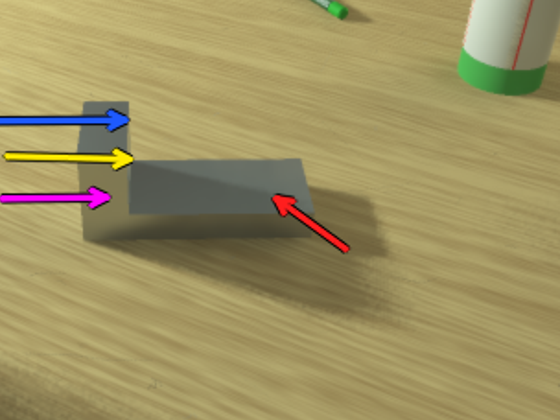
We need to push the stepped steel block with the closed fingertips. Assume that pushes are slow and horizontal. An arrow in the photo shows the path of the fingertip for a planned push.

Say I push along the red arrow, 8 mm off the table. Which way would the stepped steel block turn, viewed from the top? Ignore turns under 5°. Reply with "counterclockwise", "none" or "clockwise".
counterclockwise
